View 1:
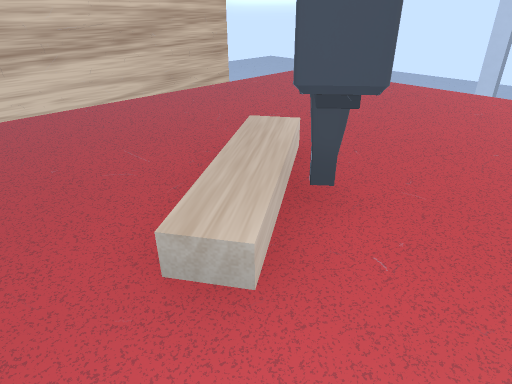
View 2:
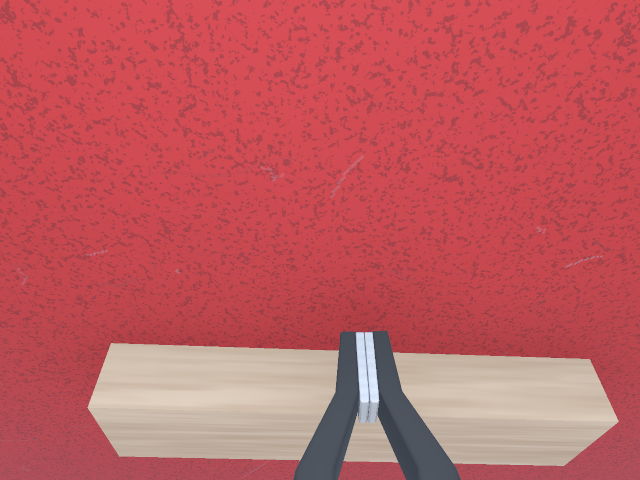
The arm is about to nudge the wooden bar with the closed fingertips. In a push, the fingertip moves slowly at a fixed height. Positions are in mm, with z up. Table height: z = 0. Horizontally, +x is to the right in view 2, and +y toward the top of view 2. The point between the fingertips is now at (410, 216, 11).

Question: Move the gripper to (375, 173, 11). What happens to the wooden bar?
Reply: It slides, and turns counterclockwise by about 20° (seen from above).

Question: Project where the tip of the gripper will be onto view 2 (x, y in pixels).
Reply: (263, 407)

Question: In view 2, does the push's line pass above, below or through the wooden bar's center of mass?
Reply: Above it
